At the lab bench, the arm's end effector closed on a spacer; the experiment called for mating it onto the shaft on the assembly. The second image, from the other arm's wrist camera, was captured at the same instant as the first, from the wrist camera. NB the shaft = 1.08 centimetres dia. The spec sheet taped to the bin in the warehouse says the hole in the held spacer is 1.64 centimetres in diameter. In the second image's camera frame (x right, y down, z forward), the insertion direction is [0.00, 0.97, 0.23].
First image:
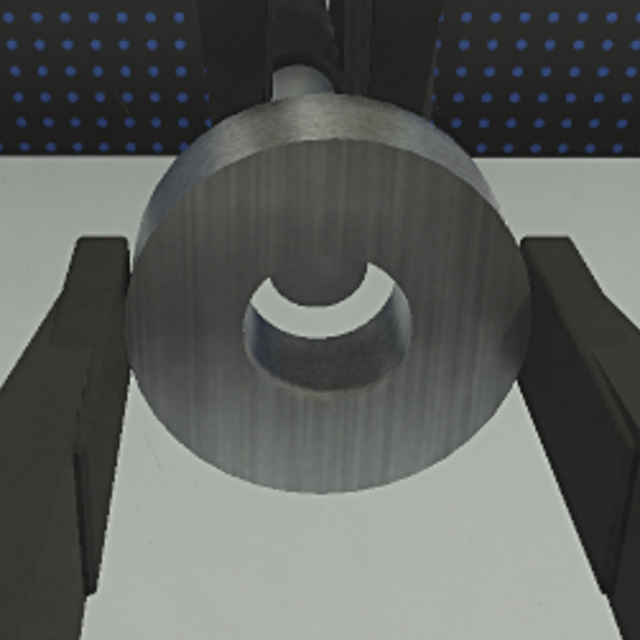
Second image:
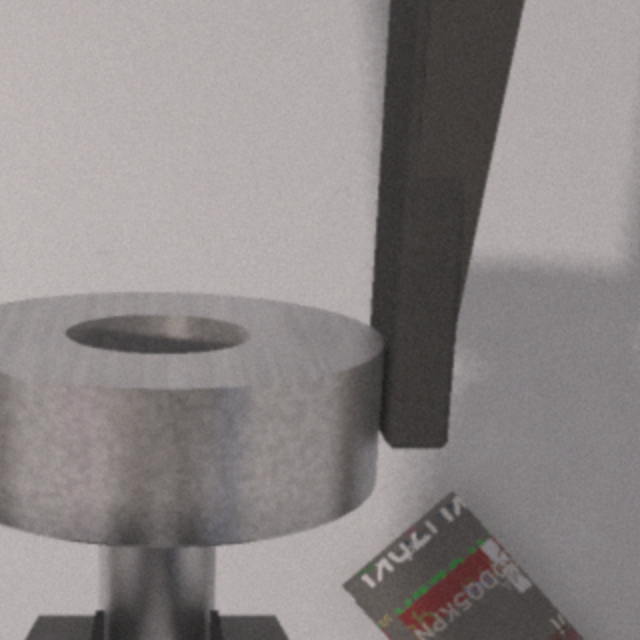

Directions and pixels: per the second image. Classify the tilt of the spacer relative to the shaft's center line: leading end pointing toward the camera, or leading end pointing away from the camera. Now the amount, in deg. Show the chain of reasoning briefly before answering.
If it were straight, the spacer would be seen about 77° from end-on
It's seen about 72° from end-on
Its tail end leans 77 - 72 = 5° toward the camera, so its leading end points away from the camera
Answer: 5 degrees away

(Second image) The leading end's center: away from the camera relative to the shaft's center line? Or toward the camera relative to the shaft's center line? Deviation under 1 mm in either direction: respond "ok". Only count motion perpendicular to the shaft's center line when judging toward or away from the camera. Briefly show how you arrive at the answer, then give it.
The second image: leading end at (156, 472), shaft at (157, 493)
The first image: leading end at (319, 271), shaft at (317, 265)
Let g be the gap along the axis, d the offset away from the second image's camera, and s the offset to the right in the second image
s ≈ 0.0 mm
In the second image it looks 1.9 mm out along the axis: 0.97 g + 0.24 d = 1.9
In the first image it looks 0.6 mm out along the axis: 0.52 g + 0.84 d - 0.12 s = 0.6
Solving: g = 2.1 mm, d = -0.6 mm
Answer: ok

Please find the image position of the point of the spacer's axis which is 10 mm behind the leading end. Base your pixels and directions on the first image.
(325, 316)

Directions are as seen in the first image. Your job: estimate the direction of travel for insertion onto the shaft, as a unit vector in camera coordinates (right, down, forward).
[-0.01, -0.55, 0.84]

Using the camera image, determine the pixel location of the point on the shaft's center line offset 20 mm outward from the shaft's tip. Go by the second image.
(157, 273)

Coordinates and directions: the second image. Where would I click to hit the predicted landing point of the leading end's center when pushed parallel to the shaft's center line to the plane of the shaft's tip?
(156, 495)

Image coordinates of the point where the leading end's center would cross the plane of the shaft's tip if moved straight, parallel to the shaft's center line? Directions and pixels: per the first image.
(318, 260)

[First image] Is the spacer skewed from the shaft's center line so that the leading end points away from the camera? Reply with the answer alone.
Yes
